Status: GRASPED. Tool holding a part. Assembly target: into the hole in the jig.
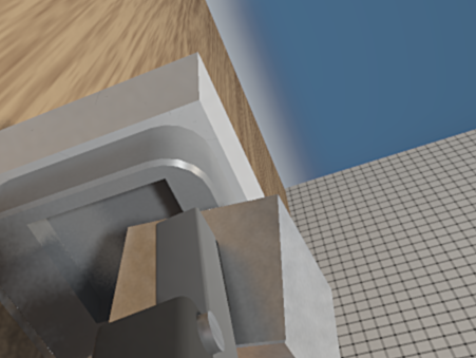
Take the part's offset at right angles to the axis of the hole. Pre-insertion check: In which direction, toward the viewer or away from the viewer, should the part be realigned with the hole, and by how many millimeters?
Away from the viewer, 10.8 mm

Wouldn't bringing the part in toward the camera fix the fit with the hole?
No

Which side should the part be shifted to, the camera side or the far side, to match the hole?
The far side, 10.8 mm.

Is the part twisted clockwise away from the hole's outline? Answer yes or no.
No

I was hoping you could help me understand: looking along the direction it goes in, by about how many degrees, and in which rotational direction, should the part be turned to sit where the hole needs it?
2.1° clockwise

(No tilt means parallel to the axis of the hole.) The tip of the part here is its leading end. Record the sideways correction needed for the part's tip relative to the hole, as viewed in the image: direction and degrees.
Left, 4.2°

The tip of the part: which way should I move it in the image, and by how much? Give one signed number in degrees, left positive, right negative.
4.2°

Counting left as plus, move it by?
24.7 mm

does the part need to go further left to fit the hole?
yes

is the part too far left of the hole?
no

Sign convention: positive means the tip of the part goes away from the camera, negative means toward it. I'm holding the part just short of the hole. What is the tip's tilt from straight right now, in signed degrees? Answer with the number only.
-11.6

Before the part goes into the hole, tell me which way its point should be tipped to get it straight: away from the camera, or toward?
Away

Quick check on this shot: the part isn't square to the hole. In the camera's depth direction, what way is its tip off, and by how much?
Toward the camera, 11.6°
